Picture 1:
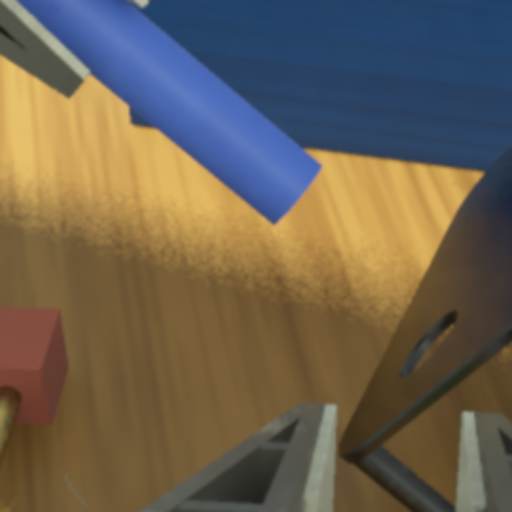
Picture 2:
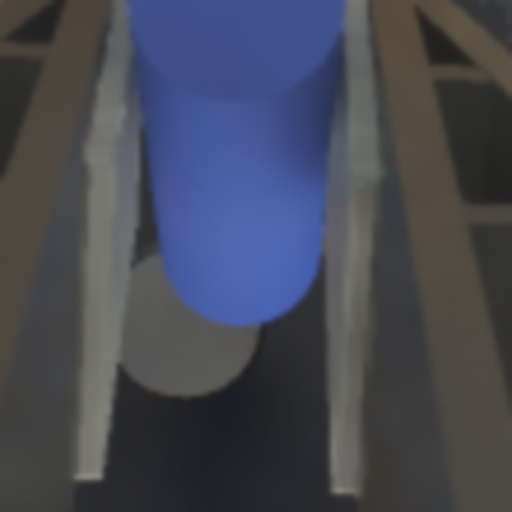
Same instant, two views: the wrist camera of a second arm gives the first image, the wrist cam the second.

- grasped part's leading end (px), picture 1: [297, 195]
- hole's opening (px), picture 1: [428, 343]
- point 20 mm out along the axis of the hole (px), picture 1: [328, 258]
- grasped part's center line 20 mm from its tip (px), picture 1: [190, 106]
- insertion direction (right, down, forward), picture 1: [0.75, 0.62, 0.22]
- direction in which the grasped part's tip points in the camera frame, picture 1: [0.76, 0.61, 0.22]
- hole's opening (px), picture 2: [183, 319]
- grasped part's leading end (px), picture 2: [240, 246]
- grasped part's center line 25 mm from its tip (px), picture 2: [239, 167]
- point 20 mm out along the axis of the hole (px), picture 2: [182, 271]
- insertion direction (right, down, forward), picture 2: [0.02, 0.26, 0.97]
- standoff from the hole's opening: 29 mm
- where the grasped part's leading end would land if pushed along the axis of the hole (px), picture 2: [235, 320]
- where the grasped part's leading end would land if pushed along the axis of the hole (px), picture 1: [445, 322]
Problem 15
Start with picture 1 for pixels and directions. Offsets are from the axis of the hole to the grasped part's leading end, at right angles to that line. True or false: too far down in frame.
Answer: False
